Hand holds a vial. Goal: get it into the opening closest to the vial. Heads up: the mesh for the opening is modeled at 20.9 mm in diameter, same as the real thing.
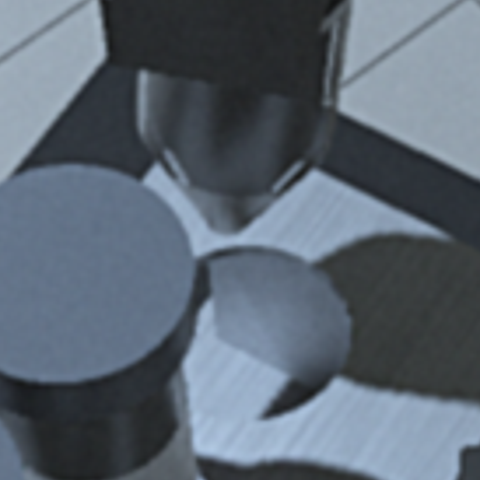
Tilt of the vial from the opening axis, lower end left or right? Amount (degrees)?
Left, 6 degrees
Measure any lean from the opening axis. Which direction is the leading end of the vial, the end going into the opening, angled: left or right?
left
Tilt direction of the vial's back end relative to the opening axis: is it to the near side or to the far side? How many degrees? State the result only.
Near side, 1 degree
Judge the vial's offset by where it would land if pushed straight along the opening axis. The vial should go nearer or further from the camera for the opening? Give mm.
Nearer, 5.3 mm.
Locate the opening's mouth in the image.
(246, 332)
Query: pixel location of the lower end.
(227, 216)
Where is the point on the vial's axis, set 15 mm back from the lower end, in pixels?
(235, 123)
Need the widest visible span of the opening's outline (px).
209 px
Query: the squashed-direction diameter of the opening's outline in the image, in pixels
175 px
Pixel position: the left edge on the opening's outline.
(141, 340)
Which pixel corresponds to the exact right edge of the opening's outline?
(350, 323)
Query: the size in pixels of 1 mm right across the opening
10.0
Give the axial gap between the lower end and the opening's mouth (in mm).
12.5 mm
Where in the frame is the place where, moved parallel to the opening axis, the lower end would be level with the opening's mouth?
(233, 288)
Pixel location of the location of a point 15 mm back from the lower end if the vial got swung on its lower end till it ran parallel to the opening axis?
(219, 121)
